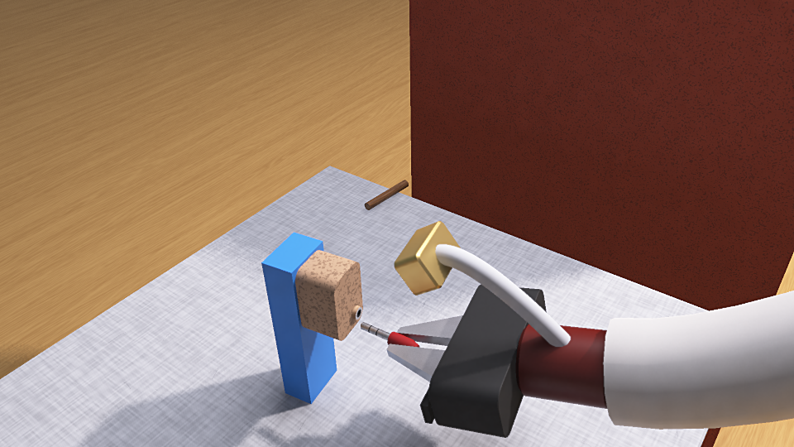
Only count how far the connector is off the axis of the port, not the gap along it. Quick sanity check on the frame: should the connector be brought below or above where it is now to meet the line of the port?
Above
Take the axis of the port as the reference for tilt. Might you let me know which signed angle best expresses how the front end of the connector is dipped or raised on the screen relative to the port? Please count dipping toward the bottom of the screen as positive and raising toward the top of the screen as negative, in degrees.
-3°
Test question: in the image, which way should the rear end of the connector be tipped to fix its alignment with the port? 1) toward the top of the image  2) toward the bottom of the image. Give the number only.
1
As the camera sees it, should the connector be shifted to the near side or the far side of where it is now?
the near side
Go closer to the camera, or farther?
Closer.
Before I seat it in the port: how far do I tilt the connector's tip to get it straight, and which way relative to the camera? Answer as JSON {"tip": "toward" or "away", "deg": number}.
{"tip": "toward", "deg": 6}
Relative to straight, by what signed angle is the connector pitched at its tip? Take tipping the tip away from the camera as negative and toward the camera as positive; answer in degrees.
-6°
